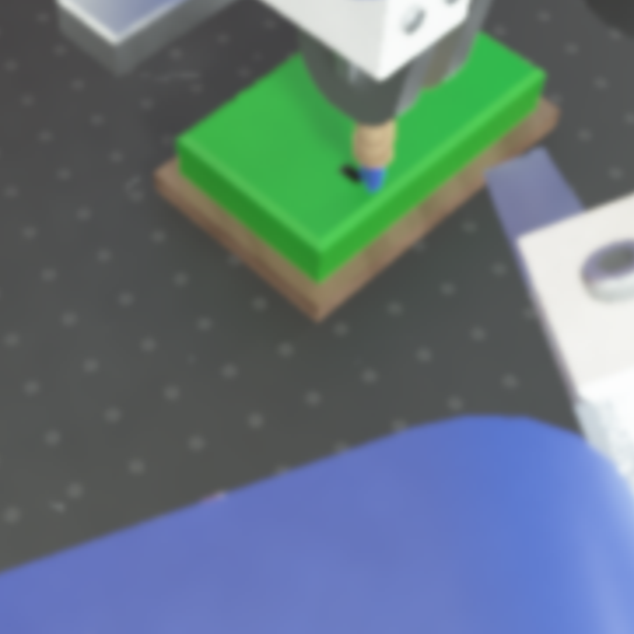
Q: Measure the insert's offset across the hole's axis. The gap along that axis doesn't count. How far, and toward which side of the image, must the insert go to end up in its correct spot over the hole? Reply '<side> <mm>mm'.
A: left 3mm
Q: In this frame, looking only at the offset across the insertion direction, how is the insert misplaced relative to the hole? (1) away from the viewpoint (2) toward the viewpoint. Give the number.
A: 2
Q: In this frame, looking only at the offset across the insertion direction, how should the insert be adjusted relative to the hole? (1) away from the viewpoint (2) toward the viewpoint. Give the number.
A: 1
